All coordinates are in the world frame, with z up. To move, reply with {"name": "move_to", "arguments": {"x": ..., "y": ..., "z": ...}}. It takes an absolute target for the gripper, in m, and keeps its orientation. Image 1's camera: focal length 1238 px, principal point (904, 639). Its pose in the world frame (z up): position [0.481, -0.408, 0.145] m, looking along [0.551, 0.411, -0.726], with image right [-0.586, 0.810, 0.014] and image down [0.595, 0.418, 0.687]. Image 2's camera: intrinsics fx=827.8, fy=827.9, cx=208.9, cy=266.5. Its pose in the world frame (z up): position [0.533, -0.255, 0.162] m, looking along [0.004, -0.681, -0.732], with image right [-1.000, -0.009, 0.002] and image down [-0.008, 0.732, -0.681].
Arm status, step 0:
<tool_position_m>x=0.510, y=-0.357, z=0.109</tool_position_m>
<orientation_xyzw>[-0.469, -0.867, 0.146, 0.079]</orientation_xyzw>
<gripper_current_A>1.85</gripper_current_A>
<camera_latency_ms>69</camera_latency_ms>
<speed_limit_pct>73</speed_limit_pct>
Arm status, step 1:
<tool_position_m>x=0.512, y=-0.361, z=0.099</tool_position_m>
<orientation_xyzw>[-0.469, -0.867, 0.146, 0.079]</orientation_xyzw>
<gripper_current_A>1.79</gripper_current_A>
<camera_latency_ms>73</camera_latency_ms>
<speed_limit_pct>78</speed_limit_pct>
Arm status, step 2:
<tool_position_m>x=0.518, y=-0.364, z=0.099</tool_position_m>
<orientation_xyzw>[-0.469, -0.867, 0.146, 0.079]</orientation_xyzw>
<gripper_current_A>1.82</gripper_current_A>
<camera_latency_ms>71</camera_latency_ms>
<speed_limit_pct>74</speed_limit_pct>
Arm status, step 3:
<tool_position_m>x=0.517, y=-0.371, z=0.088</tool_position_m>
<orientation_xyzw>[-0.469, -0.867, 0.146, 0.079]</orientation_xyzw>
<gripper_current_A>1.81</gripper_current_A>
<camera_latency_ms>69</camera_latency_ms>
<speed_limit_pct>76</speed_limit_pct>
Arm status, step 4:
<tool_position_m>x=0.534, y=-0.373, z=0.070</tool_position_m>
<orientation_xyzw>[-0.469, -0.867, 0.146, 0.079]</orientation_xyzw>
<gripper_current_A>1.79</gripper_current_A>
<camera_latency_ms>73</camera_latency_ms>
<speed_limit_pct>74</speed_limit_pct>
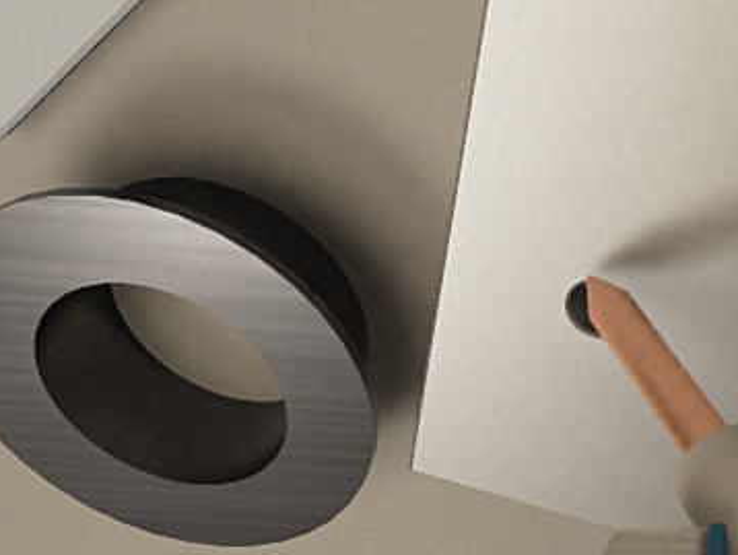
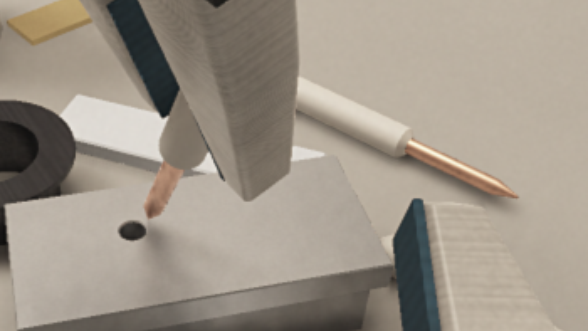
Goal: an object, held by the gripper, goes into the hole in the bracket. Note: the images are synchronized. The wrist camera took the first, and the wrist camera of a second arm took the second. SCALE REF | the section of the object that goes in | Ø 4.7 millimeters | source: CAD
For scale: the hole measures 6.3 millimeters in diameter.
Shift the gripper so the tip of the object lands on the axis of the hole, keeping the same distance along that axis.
{"name": "move_to", "arguments": {"x": 0.538, "y": -0.370, "z": 0.070}}
